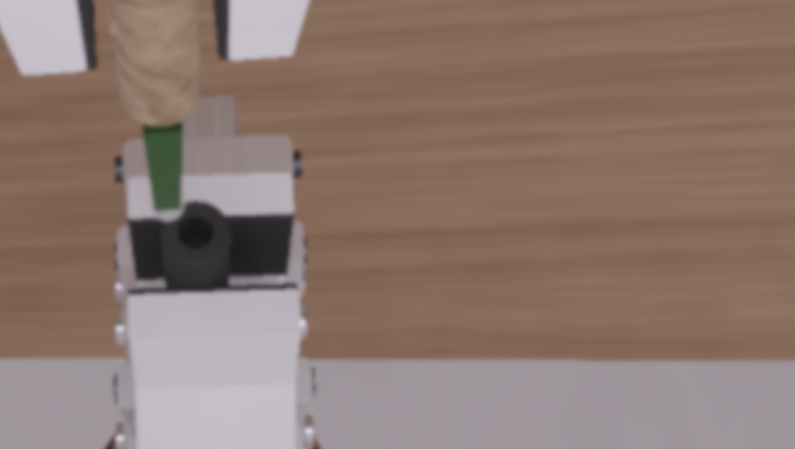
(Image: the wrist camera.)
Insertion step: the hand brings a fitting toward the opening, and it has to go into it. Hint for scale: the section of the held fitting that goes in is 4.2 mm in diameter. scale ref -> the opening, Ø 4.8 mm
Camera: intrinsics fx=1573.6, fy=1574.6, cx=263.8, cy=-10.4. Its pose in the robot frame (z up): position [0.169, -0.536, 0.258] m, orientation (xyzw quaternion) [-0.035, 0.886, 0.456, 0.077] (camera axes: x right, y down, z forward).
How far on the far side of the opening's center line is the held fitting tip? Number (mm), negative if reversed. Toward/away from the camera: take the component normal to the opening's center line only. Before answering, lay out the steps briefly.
Tip at (167, 206), opening at (195, 231)
Gap along the axis ≈ 10.3 mm
Pushed straight in, it lands at (169, 236)
Its miss has a component of 3.1 px closer to the camera
Scale that way ≈ 6.86 px/mm
Offset = 3.1 / 6.86 = 0.5 mm
Answer: -0.5
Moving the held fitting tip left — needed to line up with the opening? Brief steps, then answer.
Tip at (167, 206), opening at (195, 231)
Gap along the axis ≈ 10.3 mm
Pushed straight in, it lands at (169, 236)
Its miss has a component of 25.8 px left
Scale that way ≈ 7.32 px/mm
Offset = 25.8 / 7.32 = 3.5 mm
Answer: no
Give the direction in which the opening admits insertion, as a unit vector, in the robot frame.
[0.05, 1.00, -0.08]
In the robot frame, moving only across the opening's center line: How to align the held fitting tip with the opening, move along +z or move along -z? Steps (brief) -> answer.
Move right ≈ 3.5 mm, along [-0.97, 0.03, -0.24]
Move farther from the camera ≈ 0.5 mm, along [0.24, -0.09, -0.97]
z: 3.5 × -0.24 + 0.5 × -0.97 = -1.3 mm
Answer: -z
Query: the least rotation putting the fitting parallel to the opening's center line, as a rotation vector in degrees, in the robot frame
[0, 0, 0]
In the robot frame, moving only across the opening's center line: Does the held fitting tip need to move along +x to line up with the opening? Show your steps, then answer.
Move right ≈ 3.5 mm, along [-0.97, 0.03, -0.24]
Move farther from the camera ≈ 0.5 mm, along [0.24, -0.09, -0.97]
x: 3.5 × -0.97 + 0.5 × 0.24 = -3.3 mm
Answer: no
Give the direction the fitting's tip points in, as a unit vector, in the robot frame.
[0.05, 1.00, -0.08]
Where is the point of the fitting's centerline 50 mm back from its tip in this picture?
(154, 17)
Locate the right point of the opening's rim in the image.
(213, 230)
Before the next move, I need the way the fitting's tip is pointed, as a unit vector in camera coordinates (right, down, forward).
[-0.03, 0.51, 0.86]
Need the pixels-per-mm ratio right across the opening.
7.3
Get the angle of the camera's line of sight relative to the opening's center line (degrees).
22°
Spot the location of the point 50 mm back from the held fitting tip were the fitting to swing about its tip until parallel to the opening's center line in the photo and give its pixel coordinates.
(154, 17)
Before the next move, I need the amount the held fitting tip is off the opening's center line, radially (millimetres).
3.6 mm
